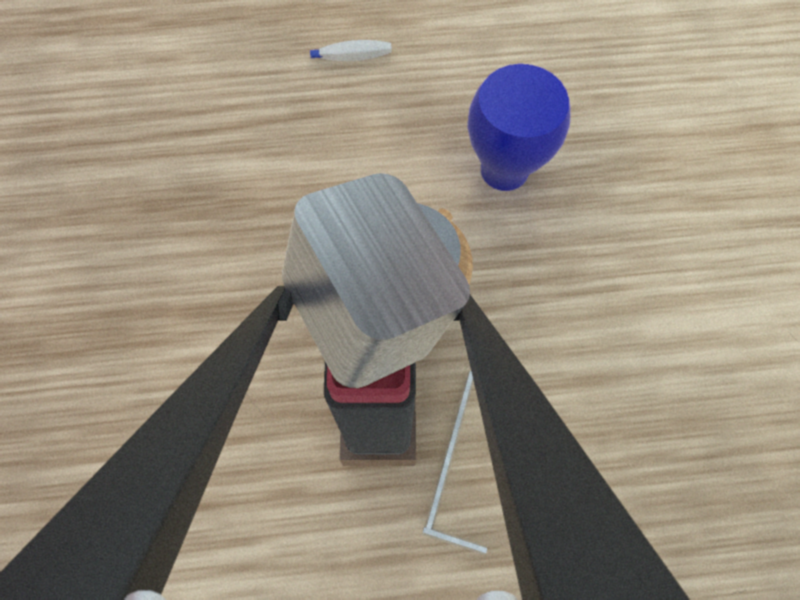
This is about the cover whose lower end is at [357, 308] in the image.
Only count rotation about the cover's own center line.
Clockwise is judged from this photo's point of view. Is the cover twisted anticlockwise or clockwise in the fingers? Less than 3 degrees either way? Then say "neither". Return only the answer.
Anticlockwise
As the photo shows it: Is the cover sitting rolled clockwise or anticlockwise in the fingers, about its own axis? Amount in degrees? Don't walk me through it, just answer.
31 degrees anticlockwise
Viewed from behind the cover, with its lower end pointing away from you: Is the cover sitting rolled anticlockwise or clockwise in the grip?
Anticlockwise
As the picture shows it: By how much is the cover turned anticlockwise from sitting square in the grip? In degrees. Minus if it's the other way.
31
